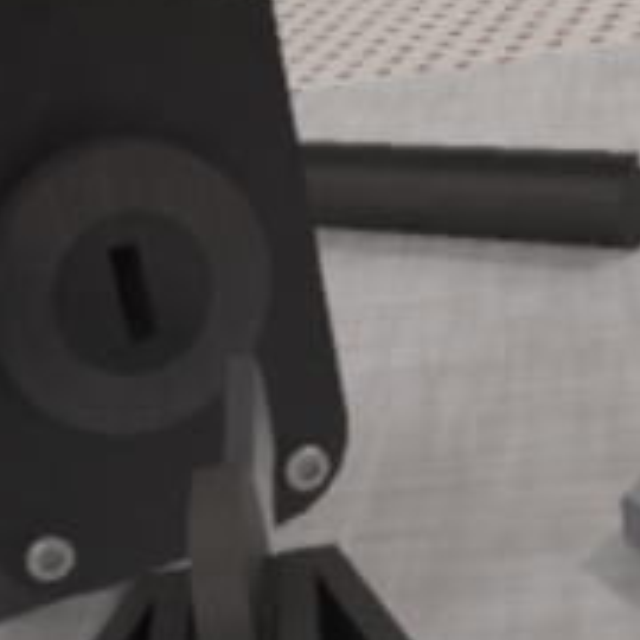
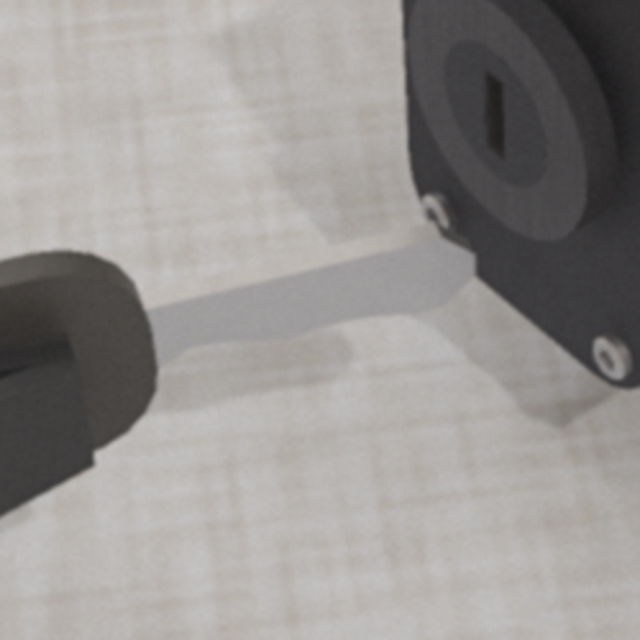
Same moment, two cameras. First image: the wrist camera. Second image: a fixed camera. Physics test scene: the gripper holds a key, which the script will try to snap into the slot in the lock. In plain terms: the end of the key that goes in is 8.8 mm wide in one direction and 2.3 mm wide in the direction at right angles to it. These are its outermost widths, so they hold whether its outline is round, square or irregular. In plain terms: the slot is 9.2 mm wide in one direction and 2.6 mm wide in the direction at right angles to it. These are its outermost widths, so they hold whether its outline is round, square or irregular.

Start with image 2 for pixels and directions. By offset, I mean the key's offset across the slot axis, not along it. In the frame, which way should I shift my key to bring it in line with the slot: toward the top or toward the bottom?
top
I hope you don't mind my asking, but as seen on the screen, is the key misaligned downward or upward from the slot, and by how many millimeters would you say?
Downward, 10 mm
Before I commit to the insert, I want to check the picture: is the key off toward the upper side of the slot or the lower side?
It's off toward the lower side in the picture.
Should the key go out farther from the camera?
No
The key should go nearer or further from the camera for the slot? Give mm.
Nearer, 2 mm.
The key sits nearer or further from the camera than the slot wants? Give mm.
Further, 2 mm.
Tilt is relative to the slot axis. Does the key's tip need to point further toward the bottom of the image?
No
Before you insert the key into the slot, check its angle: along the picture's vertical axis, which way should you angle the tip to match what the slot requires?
Up
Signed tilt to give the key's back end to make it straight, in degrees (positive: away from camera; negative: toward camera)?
-15.1°
